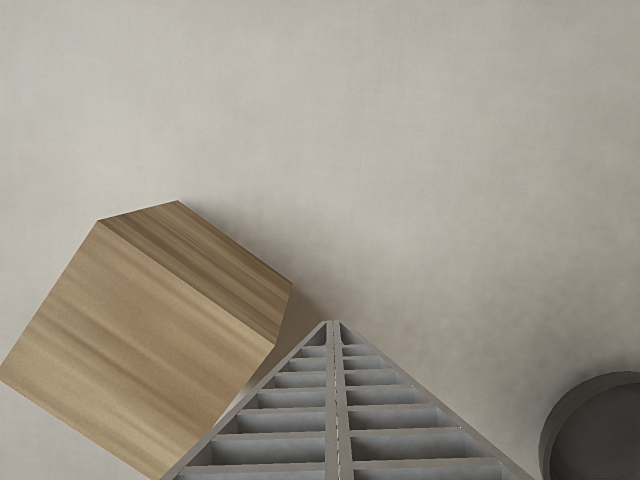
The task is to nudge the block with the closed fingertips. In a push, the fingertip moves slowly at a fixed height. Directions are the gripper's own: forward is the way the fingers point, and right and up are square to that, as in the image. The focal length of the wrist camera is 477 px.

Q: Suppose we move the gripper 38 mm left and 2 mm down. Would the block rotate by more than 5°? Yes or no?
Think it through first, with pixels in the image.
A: The push goes from (333, 328) to (222, 338).
In the image, it goes mostly left.
The center of mass is at (172, 320). Projected to the push's height, it's at (145, 347).
The push's line passes through the center of mass.
Pushing left, through the center of mass, slides it with almost no turn.
Answer: No
